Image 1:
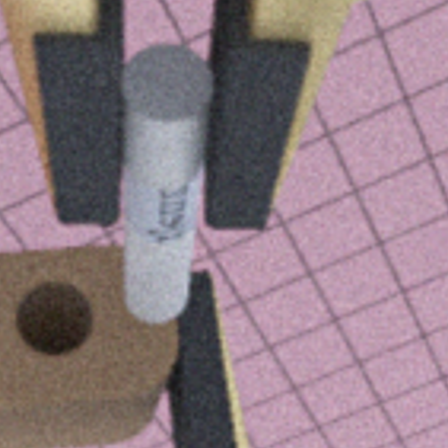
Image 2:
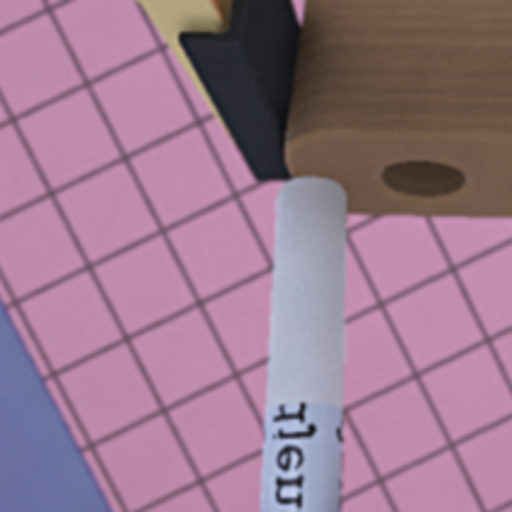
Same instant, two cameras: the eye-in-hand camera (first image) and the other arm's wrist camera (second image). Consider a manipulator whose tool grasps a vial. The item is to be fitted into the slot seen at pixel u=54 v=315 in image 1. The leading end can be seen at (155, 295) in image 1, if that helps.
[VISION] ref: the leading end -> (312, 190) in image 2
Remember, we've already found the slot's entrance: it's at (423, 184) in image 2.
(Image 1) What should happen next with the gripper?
Swing the vial's tail end 4° right, pivoting on its leading end. Shift the vial 13.8 mm left and 4.9 mm closer to the camera. Then push it straight in.
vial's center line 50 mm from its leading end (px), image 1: (165, 122)
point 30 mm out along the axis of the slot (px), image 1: (56, 230)
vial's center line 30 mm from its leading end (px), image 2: (304, 420)
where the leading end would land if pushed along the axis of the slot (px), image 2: (313, 187)
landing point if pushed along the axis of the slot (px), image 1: (154, 296)
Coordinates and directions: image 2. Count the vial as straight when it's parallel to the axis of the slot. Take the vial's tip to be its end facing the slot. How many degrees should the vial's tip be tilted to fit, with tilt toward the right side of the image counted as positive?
4°
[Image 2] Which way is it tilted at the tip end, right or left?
left
